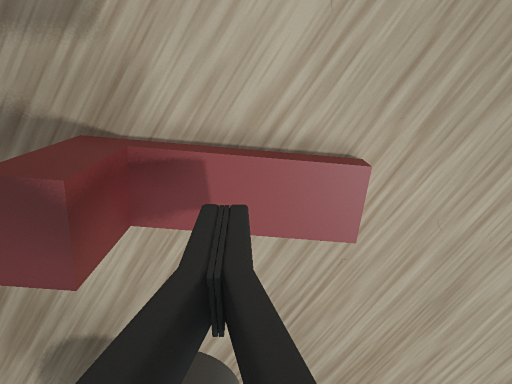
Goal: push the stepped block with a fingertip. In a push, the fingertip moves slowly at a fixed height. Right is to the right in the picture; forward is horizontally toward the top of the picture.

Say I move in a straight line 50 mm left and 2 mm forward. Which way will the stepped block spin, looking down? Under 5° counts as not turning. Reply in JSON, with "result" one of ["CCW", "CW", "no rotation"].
{"result": "no rotation"}

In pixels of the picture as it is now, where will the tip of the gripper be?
(76, 227)

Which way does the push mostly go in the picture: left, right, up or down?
left

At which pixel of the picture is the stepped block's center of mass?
(165, 195)

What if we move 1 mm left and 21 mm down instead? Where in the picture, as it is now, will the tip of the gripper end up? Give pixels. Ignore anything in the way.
(228, 208)

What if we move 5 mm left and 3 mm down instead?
(212, 227)

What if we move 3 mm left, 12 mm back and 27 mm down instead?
(226, 228)

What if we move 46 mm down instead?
(234, 188)
